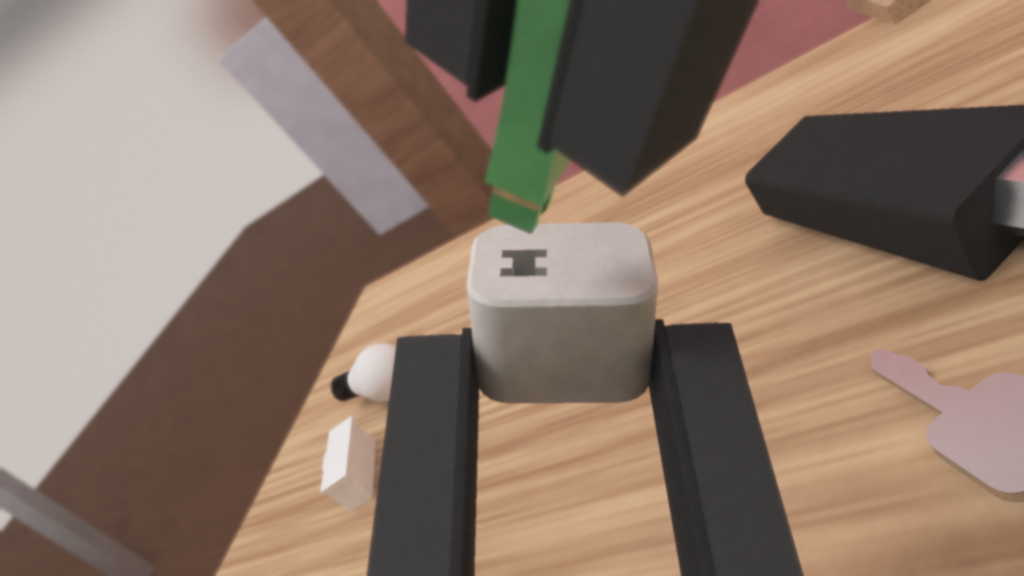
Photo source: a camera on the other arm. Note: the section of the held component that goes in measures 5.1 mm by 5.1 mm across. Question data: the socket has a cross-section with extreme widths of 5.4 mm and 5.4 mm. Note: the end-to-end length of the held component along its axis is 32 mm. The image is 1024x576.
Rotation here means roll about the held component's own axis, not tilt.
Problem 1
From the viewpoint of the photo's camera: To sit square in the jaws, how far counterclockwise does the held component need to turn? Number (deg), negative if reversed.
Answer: -18
